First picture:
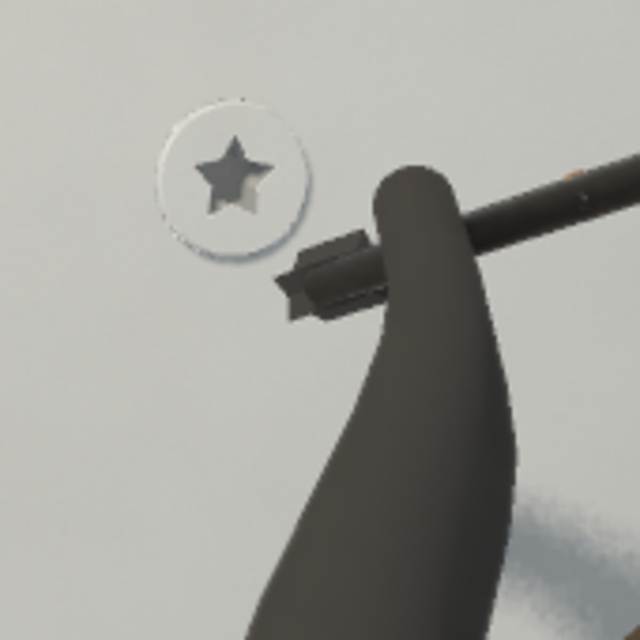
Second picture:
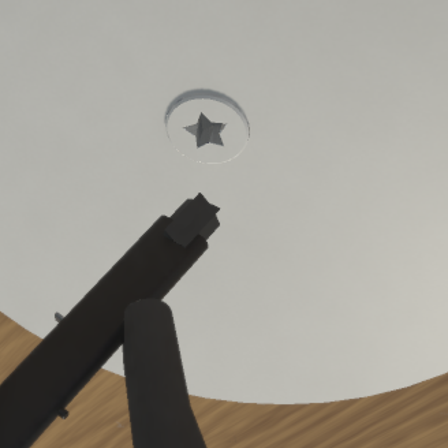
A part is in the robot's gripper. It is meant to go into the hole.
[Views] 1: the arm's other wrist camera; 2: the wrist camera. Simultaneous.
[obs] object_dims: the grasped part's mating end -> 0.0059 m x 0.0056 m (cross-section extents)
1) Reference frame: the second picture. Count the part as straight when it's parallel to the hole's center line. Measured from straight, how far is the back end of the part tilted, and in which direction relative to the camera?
15°, away from the camera
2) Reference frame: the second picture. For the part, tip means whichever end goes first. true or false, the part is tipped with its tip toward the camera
true
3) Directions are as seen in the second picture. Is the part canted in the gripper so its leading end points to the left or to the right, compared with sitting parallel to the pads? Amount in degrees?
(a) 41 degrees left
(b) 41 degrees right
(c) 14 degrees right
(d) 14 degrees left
b
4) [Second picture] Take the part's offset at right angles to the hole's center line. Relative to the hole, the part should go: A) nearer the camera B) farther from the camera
B
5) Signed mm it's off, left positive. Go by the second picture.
-3.3 mm
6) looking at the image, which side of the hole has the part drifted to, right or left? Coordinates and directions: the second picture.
right
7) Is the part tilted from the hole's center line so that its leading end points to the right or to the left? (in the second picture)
Right
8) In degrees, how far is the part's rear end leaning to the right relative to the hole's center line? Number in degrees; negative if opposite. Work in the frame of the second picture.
-22
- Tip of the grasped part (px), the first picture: [302, 290]
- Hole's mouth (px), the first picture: [234, 180]
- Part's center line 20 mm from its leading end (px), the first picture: [470, 234]
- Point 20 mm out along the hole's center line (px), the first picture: [306, 197]
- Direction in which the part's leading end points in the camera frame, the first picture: [-0.56, 0.23, 0.79]
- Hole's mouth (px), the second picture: [206, 131]
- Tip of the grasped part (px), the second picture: [205, 208]
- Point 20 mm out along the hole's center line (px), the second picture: [182, 207]
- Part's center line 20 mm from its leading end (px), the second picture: [117, 304]
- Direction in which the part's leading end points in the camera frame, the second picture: [0.66, -0.60, 0.44]
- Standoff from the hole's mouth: 25.9 mm
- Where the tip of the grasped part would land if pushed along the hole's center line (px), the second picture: [234, 107]
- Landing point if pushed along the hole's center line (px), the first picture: [210, 258]
